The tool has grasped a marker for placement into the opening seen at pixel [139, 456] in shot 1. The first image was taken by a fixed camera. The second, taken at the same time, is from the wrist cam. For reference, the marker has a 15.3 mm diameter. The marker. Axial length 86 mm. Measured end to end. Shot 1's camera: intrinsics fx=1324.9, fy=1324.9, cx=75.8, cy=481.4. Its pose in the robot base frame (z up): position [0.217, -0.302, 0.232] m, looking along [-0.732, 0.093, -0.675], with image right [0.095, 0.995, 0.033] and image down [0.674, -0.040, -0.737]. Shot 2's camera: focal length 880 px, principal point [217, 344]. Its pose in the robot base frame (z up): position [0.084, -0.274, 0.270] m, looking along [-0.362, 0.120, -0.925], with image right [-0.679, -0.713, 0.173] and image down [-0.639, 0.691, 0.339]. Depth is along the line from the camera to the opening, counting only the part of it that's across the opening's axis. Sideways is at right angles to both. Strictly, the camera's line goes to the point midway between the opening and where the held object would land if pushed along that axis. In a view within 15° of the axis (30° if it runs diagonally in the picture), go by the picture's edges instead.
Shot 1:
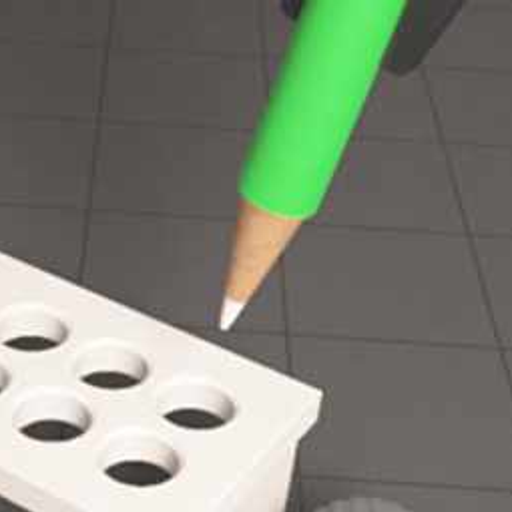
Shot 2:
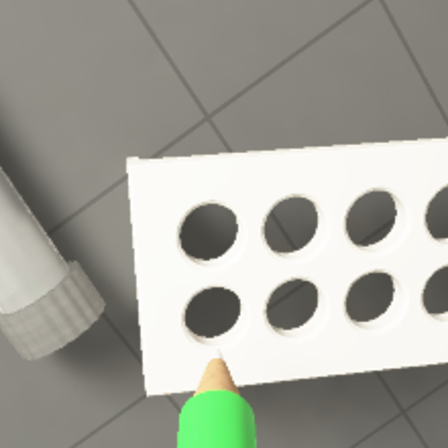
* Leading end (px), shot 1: [223, 327]
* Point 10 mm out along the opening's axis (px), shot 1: [142, 417]
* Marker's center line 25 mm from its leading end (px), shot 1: [267, 219]
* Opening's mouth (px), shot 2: [212, 236]
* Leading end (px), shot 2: [216, 350]
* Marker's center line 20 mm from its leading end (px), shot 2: [217, 395]
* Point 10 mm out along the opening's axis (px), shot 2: [219, 246]
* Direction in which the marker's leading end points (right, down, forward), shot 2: [0.00, -0.47, 0.88]
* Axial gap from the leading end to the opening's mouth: 19.9 mm
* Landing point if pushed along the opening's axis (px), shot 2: [203, 323]
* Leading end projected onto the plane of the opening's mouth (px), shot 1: [213, 406]
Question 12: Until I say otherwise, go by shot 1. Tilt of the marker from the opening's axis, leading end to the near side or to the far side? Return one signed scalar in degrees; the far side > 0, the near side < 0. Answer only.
-1.7
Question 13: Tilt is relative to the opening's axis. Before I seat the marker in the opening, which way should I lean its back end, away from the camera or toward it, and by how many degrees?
Toward the camera, by 1.7 degrees.
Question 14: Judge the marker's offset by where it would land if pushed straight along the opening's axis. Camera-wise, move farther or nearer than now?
Nearer
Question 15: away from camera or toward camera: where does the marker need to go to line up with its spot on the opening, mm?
toward camera, 18.0 mm
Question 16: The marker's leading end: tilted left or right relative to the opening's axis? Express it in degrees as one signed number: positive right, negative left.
-12.4
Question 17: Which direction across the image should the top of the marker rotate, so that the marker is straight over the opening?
Left
